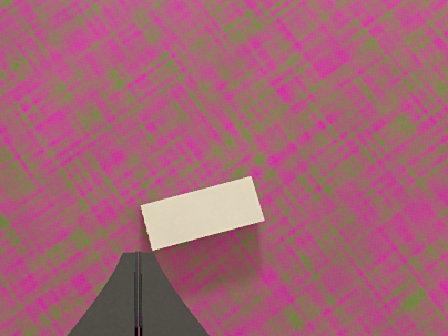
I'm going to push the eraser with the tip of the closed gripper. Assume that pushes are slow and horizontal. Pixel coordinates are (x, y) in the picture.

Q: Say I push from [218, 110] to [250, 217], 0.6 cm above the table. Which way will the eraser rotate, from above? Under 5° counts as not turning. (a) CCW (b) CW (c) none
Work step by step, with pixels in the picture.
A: In the picture, it goes mostly down.
The center of mass is at [200, 213].
The push's line passes right of the center of mass.
Pushing down, right of the center of mass, turns it clockwise.
Answer: b
